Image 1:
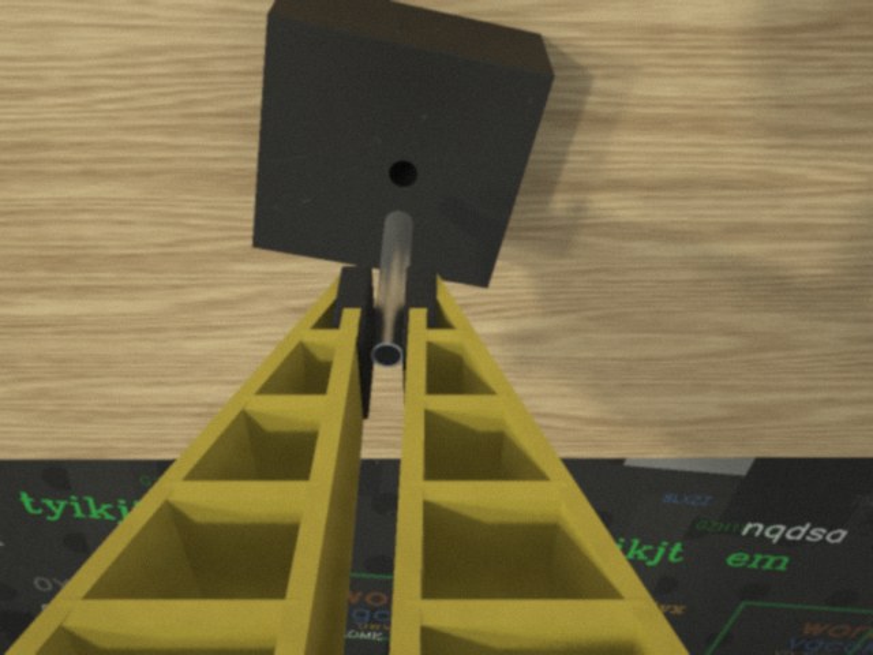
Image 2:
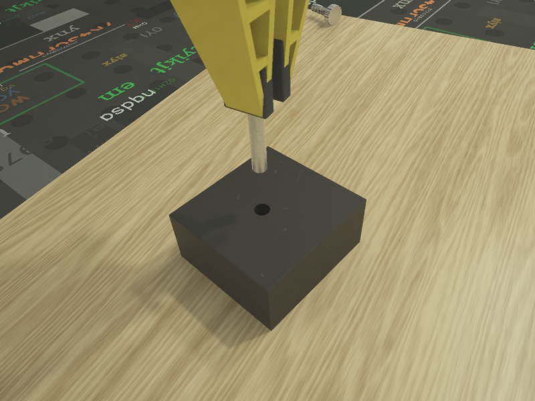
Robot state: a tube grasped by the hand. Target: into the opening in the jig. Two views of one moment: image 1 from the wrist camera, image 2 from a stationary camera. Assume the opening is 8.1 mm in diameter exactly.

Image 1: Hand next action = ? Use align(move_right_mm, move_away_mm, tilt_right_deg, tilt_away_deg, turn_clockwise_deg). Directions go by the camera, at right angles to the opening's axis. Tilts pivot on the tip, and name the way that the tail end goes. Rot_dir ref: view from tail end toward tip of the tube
align(0.1, 0.6, 0, 0, 0)
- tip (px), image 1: (398, 223)
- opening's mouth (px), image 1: (403, 174)
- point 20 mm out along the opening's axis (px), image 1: (400, 210)
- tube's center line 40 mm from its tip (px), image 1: (390, 324)
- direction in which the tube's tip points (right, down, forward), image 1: [0.01, -0.63, 0.78]
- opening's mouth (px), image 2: (262, 209)
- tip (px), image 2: (259, 168)
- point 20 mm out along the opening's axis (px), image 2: (259, 179)
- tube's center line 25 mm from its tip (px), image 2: (256, 121)
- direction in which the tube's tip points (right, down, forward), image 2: [0.04, 0.71, 0.71]
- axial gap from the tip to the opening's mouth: 0.0271 m
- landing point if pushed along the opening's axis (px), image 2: (263, 209)
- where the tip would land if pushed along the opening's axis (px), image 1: (402, 171)

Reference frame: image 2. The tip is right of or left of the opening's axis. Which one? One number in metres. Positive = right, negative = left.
0.0005
